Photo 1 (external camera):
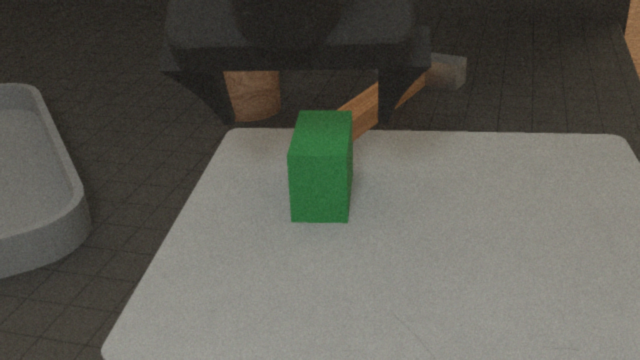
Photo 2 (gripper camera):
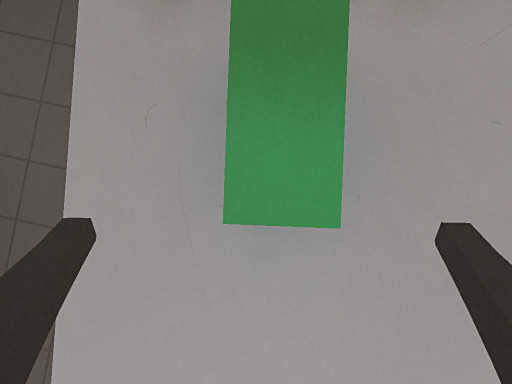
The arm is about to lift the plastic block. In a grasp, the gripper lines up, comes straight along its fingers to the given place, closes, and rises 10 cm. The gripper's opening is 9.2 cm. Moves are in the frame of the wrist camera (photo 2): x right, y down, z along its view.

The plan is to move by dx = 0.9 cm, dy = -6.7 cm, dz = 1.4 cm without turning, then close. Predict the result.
The fingers miss it, and close on air.
